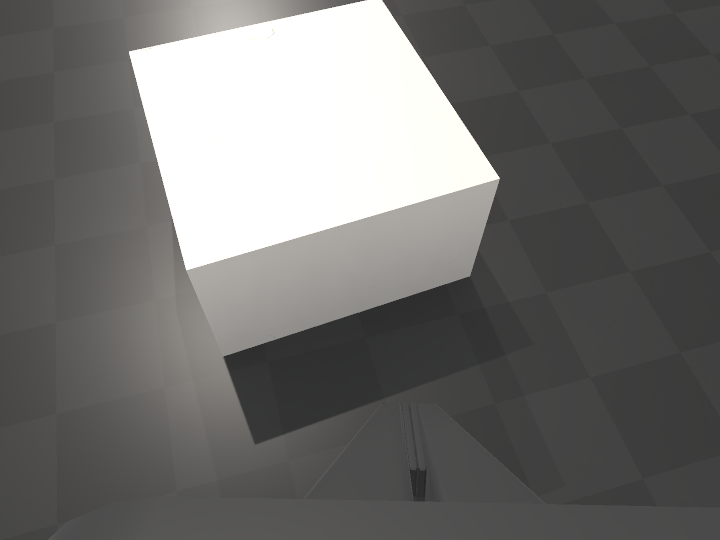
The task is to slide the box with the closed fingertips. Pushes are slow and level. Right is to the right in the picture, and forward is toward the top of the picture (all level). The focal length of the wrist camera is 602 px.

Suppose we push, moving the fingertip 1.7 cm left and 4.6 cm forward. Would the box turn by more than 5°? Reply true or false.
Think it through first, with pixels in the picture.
The push goes from (408, 414) to (328, 226).
In the picture, it goes mostly up.
The center of mass is at (305, 167). Projected to the push's height, it's at (306, 180).
The push's line passes through the center of mass.
Pushing up, through the center of mass, slides it with almost no turn.
Answer: false

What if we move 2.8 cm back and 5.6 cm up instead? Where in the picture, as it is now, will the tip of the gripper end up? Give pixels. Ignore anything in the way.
(468, 502)
